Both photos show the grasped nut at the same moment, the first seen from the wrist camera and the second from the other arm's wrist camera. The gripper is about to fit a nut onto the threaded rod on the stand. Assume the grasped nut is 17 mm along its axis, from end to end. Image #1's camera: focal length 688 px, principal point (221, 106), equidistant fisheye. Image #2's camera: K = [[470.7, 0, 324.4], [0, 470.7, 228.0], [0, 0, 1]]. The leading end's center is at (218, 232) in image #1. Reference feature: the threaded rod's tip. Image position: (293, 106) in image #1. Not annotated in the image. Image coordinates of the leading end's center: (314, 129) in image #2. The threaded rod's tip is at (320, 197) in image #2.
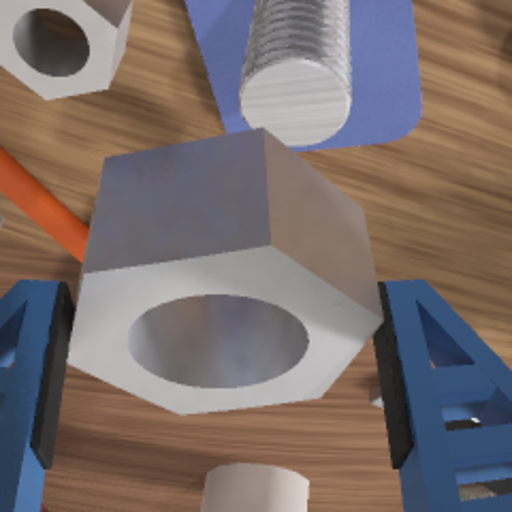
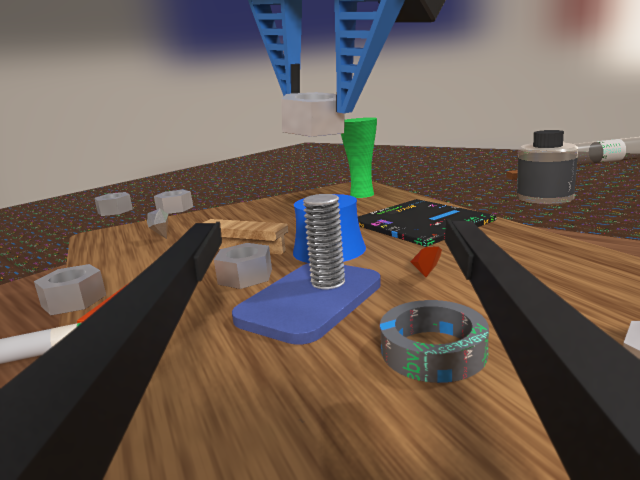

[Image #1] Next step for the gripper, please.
Swing the nut's tail end 8 deg left, pivoting on its leading end. Move the nut 8.4 mm right and 6.0 mm away from the camera. Then slide it straight on.
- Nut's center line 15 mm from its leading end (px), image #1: (217, 331)
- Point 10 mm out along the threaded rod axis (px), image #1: (290, 144)
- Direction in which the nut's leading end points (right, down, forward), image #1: [0.00, -0.62, 0.78]
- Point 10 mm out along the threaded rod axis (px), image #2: (319, 179)
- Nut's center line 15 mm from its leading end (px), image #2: (314, 100)
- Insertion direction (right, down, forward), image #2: [0.08, 0.95, 0.30]
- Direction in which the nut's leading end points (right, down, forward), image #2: [-0.01, 0.92, 0.40]
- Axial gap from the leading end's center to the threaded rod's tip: 35.5 mm
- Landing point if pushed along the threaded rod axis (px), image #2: (319, 193)
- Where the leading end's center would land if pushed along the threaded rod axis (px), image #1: (248, 71)
